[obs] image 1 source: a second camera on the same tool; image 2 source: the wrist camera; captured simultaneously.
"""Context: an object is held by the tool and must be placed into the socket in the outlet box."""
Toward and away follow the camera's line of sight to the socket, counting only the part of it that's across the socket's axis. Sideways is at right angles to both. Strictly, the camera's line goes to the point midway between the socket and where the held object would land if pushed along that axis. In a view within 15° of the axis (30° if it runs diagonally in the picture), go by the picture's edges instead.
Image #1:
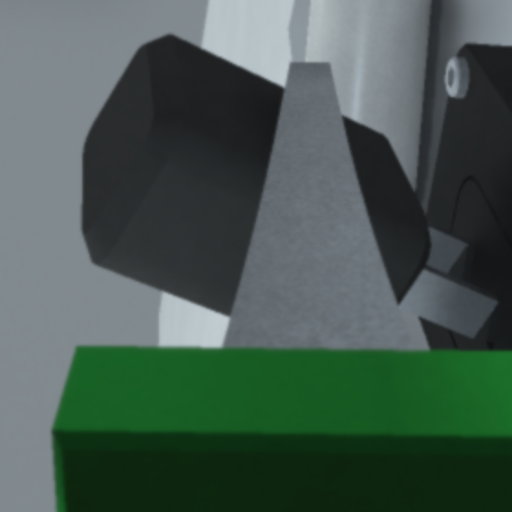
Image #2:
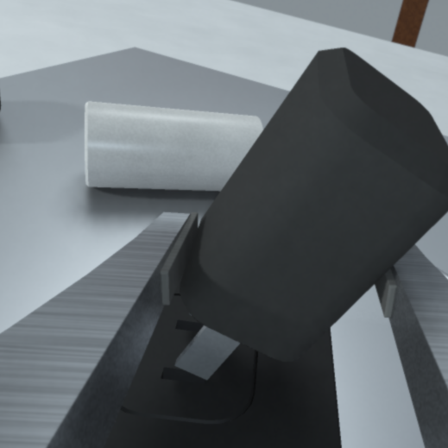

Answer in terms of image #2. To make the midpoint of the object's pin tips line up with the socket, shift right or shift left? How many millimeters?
1.2 mm left
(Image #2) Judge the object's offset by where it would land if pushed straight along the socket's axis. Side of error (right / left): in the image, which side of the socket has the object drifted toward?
Right
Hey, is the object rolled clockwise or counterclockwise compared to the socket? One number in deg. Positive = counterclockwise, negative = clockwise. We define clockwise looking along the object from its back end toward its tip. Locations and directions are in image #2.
-0.3
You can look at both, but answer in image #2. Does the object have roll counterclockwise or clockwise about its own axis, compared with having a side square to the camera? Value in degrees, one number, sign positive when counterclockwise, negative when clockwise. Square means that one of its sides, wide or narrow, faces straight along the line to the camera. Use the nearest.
19.3
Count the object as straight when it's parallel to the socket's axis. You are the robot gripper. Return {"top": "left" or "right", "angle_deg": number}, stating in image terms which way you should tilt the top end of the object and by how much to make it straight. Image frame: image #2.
{"top": "left", "angle_deg": 23.2}
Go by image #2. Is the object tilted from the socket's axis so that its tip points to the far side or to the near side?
Far side
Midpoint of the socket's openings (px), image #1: (480, 295)
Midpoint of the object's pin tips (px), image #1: (470, 287)
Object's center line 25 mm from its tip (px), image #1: (321, 222)
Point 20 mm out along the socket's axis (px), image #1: (340, 290)
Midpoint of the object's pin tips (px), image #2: (197, 344)
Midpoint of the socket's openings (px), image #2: (190, 349)
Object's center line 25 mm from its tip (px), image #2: (271, 254)
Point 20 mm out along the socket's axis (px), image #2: (200, 262)
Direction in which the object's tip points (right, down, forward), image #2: [-0.57, 0.67, 0.47]
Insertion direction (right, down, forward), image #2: [-0.20, 0.84, 0.51]
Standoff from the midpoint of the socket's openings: 1.6 mm
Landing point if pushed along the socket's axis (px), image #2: (196, 350)
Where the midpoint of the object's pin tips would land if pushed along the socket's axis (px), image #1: (481, 287)
